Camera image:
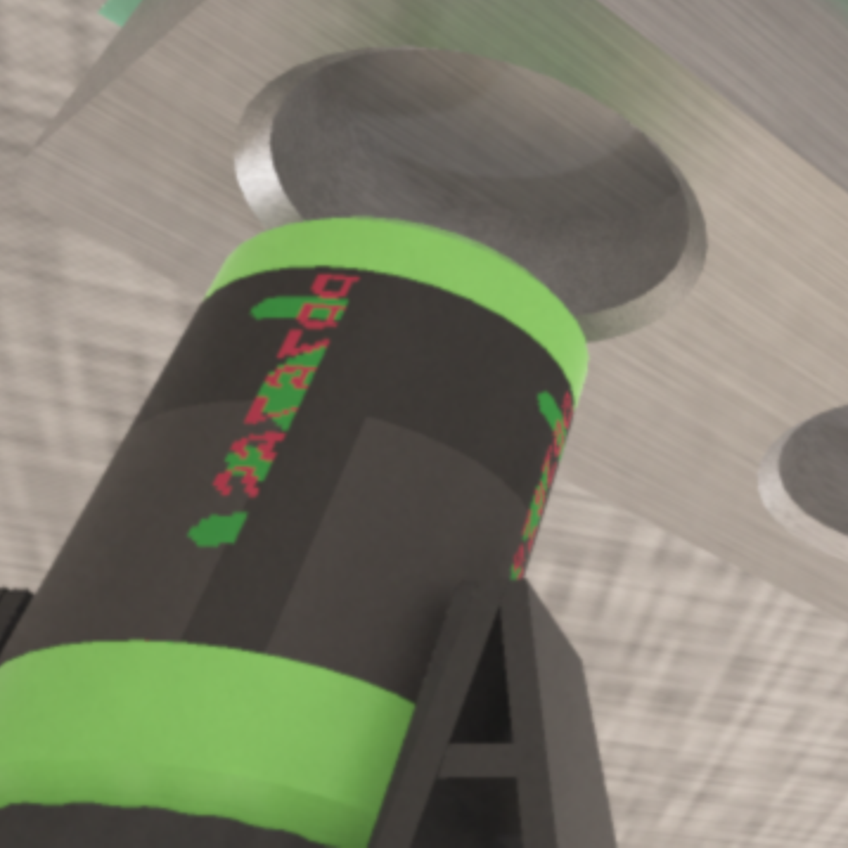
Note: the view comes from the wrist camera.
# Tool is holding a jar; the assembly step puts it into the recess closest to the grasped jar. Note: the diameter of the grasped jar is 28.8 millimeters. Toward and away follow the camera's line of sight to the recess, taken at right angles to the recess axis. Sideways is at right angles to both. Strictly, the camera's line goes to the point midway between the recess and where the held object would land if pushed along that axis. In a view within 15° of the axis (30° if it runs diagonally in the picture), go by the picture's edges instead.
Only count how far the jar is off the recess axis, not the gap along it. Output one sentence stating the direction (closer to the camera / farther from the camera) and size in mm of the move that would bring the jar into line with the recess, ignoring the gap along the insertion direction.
Move it 3 mm closer to the camera.
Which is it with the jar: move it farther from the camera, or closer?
Move it closer to the camera, 3 mm.
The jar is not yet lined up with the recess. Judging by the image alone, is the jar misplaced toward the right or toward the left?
Toward the left
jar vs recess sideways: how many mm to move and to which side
2 mm, right
